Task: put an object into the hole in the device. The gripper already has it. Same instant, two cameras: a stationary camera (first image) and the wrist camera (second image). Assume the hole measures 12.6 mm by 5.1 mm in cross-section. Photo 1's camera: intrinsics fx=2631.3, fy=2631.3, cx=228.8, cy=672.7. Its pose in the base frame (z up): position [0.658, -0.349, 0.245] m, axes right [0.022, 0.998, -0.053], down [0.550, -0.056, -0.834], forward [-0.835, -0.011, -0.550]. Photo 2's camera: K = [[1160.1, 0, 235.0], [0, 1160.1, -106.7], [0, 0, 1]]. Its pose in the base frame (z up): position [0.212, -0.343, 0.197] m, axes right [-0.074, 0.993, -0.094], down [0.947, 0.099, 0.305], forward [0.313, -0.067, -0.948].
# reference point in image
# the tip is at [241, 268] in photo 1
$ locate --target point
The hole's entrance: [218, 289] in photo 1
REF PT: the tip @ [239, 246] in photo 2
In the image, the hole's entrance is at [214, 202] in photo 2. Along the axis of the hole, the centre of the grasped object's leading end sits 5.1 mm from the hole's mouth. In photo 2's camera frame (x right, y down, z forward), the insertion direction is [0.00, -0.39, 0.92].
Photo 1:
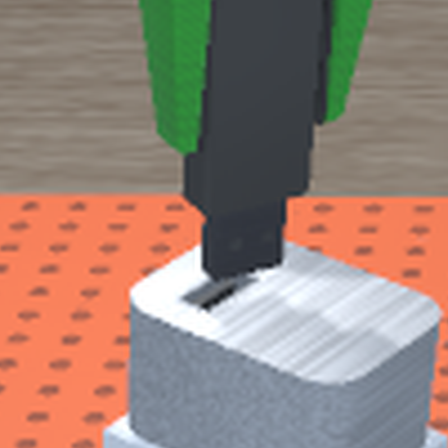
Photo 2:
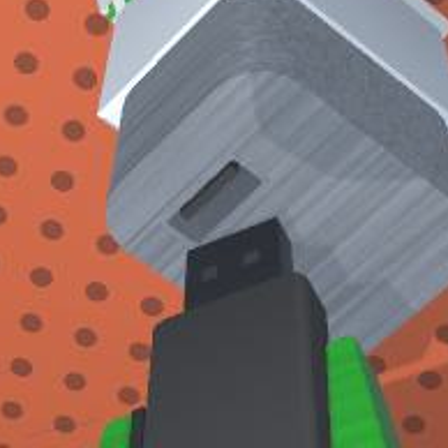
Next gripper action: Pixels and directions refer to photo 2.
Turn the object 23.4 degrees counterclockwise, as seen from its back end. Shift the object 3.0 mm left and 2.5 mm towards the camera. Then guide it straight in.
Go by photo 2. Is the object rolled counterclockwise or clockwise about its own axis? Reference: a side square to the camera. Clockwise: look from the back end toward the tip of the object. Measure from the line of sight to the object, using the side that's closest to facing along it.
counterclockwise
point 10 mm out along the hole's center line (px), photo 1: [221, 230]
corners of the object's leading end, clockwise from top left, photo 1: [199, 269], [268, 253], [283, 266], [214, 283]
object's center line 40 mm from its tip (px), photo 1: [256, 16]
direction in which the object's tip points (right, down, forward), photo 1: [-0.05, 0.79, 0.61]
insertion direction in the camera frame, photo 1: [-0.05, 0.79, 0.61]
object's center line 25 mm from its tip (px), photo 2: [239, 413]
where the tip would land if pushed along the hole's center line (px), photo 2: [238, 219]
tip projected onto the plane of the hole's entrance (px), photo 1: [240, 297]
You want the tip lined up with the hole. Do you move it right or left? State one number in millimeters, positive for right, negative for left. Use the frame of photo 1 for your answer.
-3.3
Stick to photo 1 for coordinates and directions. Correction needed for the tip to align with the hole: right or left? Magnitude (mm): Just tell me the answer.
left, 3.3 mm
